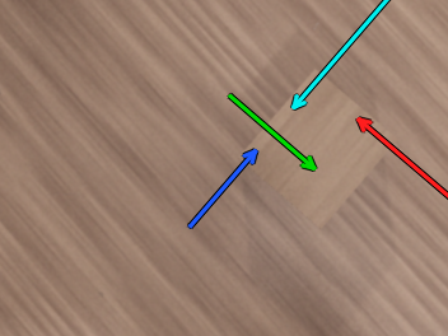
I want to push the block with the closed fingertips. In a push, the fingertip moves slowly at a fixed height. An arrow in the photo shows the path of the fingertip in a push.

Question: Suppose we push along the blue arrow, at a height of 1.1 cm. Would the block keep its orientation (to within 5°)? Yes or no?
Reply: No
